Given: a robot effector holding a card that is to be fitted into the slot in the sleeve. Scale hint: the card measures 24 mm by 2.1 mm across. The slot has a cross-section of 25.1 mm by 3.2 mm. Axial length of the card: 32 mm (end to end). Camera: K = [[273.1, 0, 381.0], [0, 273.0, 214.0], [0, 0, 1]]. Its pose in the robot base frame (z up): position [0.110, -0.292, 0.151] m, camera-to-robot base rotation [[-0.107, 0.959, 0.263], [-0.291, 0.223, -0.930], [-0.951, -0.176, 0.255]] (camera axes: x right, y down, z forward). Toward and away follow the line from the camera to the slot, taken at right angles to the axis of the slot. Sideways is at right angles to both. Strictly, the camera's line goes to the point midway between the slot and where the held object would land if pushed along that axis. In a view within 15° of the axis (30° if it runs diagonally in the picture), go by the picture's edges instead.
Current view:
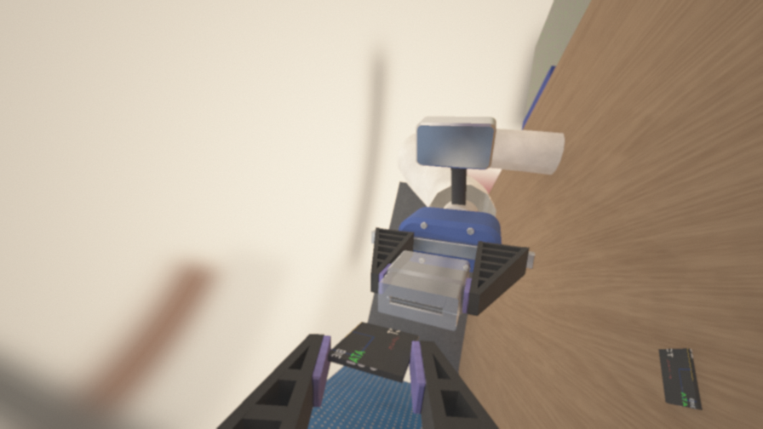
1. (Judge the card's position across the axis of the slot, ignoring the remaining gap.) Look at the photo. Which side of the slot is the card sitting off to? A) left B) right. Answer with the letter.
A
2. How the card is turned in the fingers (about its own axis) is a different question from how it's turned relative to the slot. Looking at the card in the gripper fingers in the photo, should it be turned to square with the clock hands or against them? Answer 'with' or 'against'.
against
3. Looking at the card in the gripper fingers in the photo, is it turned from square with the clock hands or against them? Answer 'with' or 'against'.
with
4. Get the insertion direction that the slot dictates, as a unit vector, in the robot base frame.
[0.00, -1.00, -0.09]
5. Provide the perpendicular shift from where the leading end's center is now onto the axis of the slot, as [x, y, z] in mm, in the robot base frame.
[-0.3, 0.4, -5.0]
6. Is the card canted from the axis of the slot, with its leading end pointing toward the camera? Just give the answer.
no
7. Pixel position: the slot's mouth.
(415, 305)
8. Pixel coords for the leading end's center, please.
(389, 330)
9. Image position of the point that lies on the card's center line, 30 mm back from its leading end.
(364, 365)
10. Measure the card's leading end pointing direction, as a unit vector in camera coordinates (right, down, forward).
[0.27, 0.07, 0.96]
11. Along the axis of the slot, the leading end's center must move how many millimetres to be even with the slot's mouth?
22.3 mm
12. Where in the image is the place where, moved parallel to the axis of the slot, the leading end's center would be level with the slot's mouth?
(405, 303)
